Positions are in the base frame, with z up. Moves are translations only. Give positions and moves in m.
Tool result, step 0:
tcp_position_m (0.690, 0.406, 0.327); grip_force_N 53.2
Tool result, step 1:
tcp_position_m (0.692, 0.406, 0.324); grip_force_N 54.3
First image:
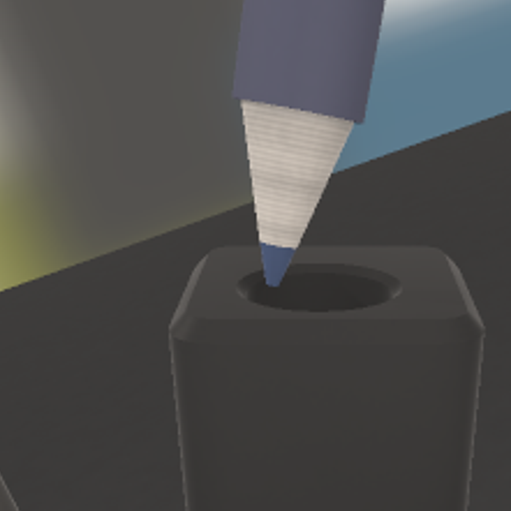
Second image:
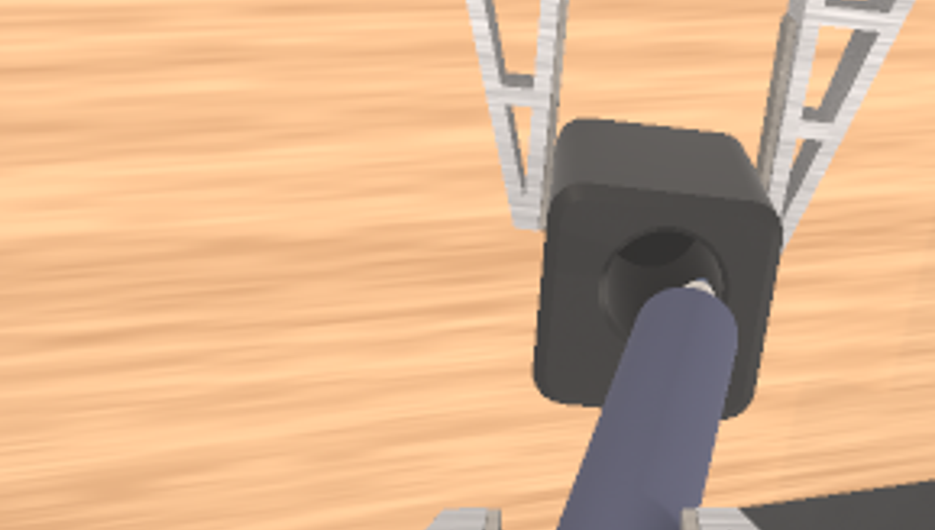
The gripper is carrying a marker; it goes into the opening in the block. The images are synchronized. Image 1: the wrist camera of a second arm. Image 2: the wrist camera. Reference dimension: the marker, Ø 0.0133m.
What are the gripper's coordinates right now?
(0.692, 0.406, 0.324)

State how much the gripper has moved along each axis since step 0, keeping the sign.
(0.002, 0.000, -0.003)
